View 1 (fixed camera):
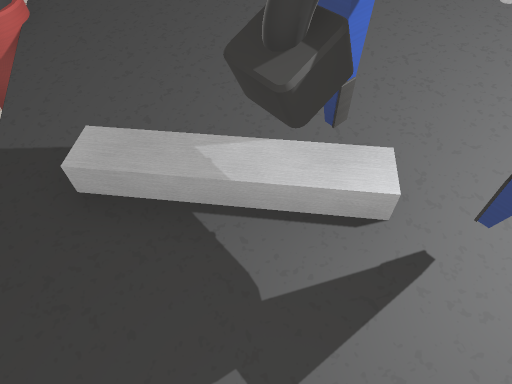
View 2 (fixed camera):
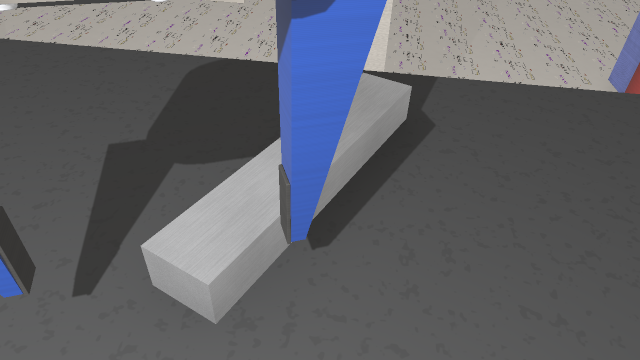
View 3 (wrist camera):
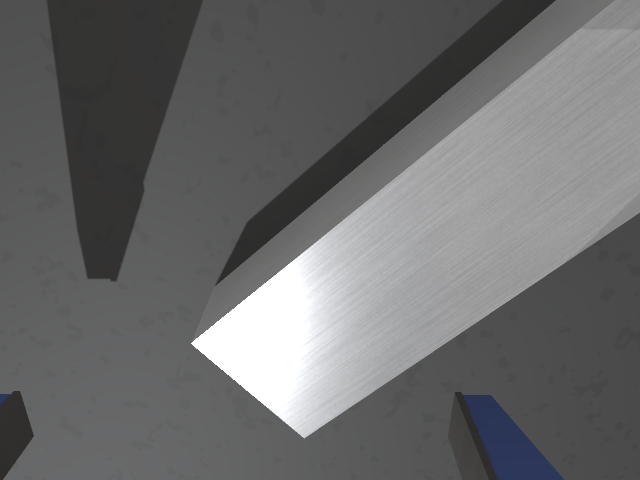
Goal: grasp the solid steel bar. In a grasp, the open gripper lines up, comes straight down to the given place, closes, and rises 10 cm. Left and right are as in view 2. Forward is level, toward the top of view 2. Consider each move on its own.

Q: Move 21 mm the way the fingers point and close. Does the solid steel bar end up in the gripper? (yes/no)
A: no

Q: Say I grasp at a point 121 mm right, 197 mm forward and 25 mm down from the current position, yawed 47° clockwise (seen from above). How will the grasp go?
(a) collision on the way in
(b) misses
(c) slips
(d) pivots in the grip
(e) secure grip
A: b

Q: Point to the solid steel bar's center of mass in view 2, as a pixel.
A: [309, 165]

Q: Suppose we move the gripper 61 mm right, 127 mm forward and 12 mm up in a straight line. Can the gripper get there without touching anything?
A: Yes.

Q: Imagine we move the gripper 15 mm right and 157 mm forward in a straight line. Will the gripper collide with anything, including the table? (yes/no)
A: no
